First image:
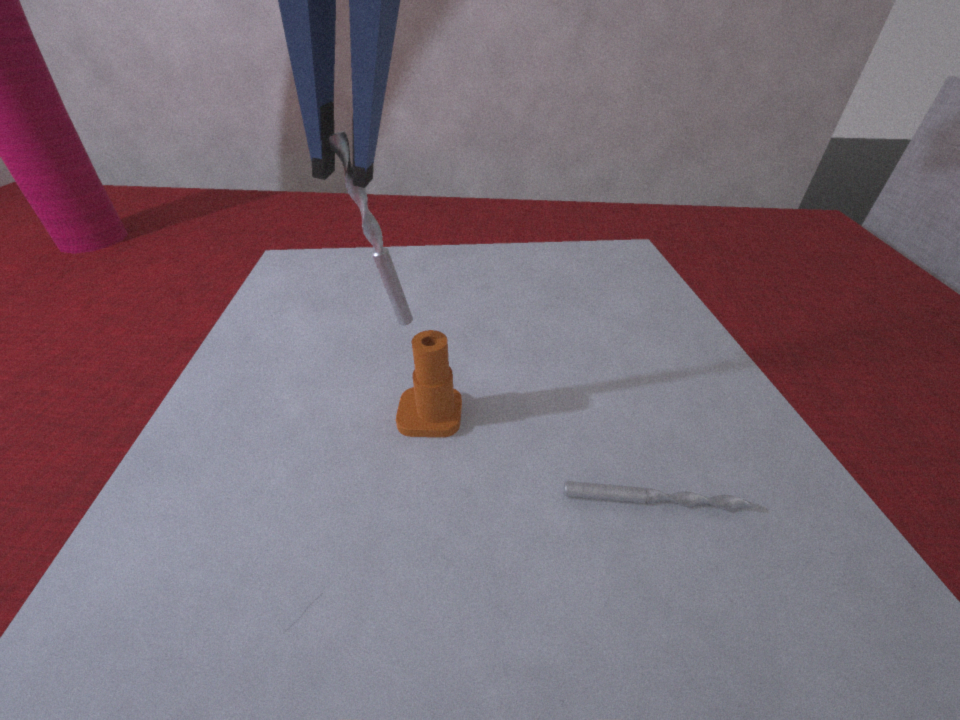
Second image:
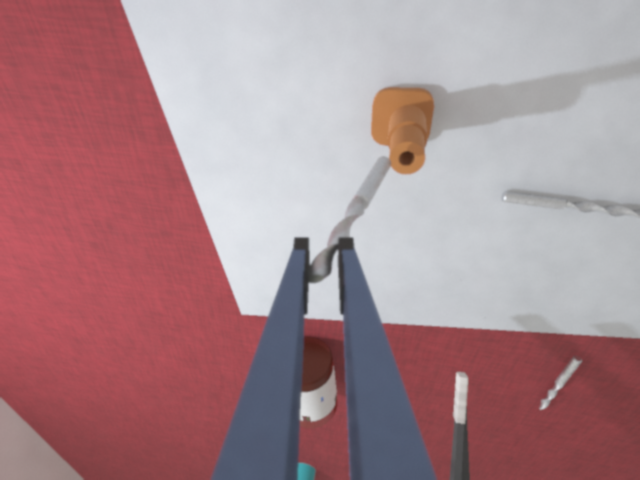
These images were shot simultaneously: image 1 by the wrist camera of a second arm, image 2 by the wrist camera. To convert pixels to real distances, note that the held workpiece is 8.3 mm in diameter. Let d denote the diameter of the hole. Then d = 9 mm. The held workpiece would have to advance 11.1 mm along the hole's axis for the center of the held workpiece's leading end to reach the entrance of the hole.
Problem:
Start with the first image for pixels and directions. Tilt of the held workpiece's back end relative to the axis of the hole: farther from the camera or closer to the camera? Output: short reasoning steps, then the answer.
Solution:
Leading end at (406, 321)
50 mm back along its center line: (375, 238)
If it were straight, that would be at (395, 237)
The difference has a component of 1.8 px farther from the camera
At about 0.87 px/mm, that's 1.8 / 0.87 = 2.1 mm
Its back end leans asin(2.1 / 50) = 2° that way, so its leading end points closer to the camera
Answer: Farther
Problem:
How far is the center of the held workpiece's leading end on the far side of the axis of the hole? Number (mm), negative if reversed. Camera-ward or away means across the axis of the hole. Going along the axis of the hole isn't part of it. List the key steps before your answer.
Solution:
The first image: leading end at (406, 321), hole at (429, 340)
The second image: leading end at (384, 162), hole at (406, 158)
Let g be the gap along the axis, d the offset away from the first image's camera, and s the offset to the right in the first image
s ≈ -11.8 mm
In the first image it looks 11.5 mm out along the axis: 0.8 g + 0.61 d + 0.02 s = 11.5
In the second image it looks 1.6 mm out along the axis: 0.43 g - 0.9 d - 0.09 s = 1.6
Solving: g = 11.1 mm, d = 4.7 mm
Answer: 4.7
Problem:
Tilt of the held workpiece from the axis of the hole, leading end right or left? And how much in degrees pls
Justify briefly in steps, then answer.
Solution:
Leading end at (406, 321)
50 mm back along its center line: (375, 238)
If it were straight, that would be at (395, 237)
The difference has a component of 20.7 px left
At about 2.1 px/mm, that's 20.7 / 2.1 = 9.9 mm
Its back end leans asin(9.9 / 50) = 11° that way, so its leading end points right
Answer: 11 deg right
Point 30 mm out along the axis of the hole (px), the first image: (425, 295)
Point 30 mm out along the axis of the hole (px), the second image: (406, 184)
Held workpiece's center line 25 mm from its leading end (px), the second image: (371, 183)
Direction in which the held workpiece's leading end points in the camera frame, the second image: [0.37, -0.58, 0.72]
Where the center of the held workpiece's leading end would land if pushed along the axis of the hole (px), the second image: (385, 153)
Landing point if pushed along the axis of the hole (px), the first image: (408, 337)
